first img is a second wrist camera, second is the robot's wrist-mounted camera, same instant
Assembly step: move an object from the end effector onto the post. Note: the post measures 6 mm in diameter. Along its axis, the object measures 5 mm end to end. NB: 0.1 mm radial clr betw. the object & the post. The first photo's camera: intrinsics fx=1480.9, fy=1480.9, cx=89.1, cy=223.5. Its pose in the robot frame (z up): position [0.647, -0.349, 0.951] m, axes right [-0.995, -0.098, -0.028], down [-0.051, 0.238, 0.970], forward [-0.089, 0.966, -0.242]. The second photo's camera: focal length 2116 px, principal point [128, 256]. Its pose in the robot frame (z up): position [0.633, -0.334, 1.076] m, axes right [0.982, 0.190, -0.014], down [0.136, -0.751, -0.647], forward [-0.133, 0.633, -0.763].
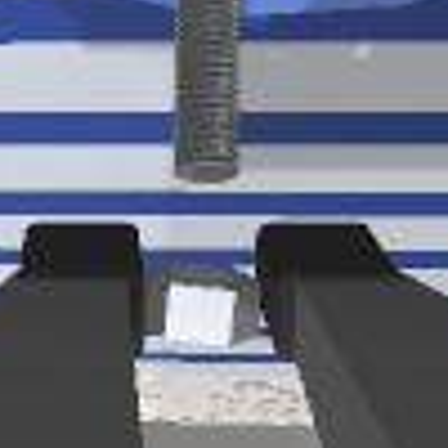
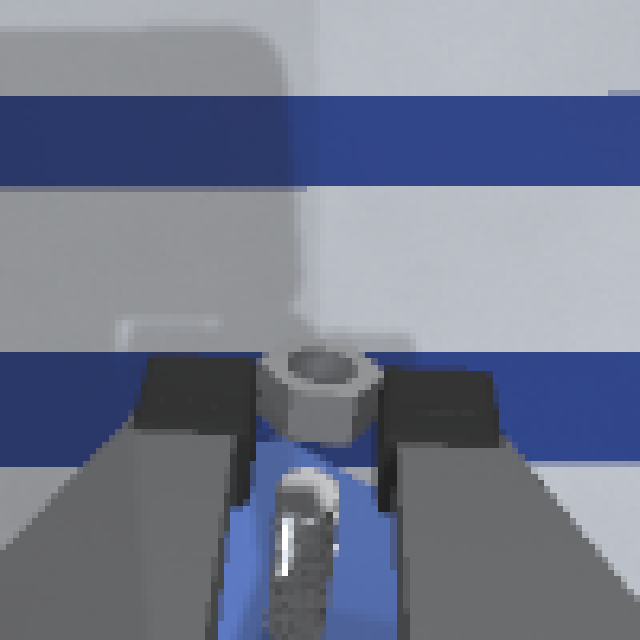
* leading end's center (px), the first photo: [202, 273]
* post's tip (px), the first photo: [206, 175]
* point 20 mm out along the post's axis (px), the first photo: [203, 404]
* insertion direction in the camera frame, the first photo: [0.03, -0.97, 0.24]
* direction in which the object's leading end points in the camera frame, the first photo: [0.09, -0.98, -0.17]
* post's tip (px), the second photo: [307, 492]
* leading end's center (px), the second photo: [314, 416]
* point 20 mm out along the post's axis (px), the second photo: [320, 358]
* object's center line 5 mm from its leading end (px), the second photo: [321, 367]
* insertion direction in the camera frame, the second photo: [0.01, 0.65, 0.76]
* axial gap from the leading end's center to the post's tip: 8 mm
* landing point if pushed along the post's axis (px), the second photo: [309, 469]
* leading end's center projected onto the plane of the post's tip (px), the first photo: [203, 183]
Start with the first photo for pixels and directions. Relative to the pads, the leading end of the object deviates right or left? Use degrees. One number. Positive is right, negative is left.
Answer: +5
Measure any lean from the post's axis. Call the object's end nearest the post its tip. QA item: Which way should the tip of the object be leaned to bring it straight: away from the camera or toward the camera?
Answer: The tip should be leaned 23° away from the camera.
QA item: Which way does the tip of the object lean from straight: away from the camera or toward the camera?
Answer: The tip leans 23° toward the camera.
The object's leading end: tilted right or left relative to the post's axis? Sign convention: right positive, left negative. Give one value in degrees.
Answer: +6
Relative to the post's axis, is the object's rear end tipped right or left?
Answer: left
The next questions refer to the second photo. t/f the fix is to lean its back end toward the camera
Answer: true
